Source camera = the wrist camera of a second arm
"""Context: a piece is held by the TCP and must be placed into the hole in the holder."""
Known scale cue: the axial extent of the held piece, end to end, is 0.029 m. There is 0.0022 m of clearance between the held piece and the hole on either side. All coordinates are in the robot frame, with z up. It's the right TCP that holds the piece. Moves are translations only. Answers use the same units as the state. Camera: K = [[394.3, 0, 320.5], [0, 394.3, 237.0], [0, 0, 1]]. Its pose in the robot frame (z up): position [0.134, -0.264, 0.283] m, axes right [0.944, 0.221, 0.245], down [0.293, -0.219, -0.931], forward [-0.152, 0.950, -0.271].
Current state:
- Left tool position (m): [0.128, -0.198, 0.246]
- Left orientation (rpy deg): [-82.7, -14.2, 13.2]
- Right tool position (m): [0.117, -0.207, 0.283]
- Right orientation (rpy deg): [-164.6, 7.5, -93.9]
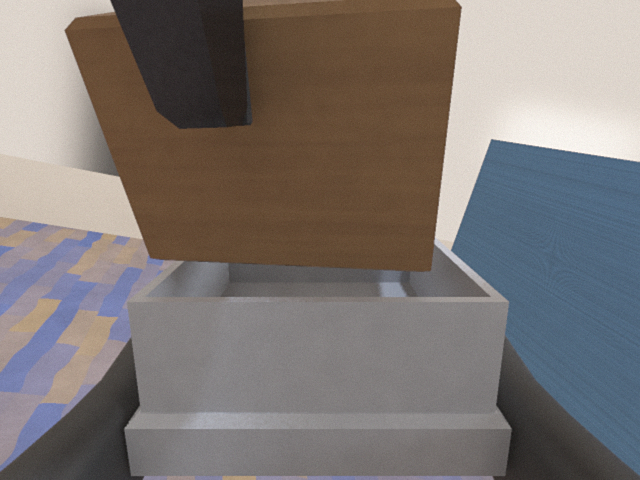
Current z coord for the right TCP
0.283 m
